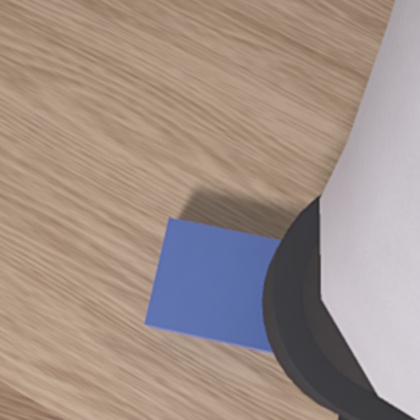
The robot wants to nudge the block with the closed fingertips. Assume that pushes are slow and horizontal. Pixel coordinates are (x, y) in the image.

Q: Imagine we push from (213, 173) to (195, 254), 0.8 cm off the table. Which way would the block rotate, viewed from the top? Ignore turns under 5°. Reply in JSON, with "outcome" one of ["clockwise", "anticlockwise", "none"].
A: {"outcome": "anticlockwise"}
